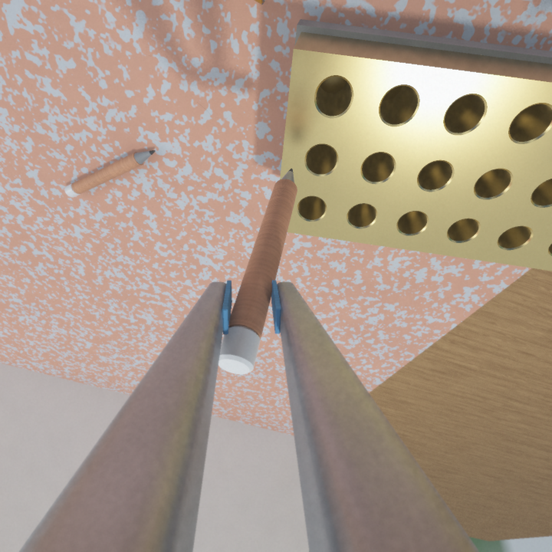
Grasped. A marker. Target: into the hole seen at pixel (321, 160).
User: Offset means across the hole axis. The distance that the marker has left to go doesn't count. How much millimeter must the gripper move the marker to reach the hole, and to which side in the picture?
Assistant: 16.0 mm to the right
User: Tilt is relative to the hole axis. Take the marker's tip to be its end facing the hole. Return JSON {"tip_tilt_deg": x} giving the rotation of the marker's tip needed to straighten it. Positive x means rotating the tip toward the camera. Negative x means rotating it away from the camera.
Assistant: {"tip_tilt_deg": -5}
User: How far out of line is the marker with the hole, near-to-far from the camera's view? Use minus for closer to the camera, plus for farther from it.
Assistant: -2.1 mm
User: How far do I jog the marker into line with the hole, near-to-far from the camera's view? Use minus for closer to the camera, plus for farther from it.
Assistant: +2.1 mm
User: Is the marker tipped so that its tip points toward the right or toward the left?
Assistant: Its tip points toward the right.
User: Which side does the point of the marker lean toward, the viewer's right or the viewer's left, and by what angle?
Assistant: The viewer's right, 3°
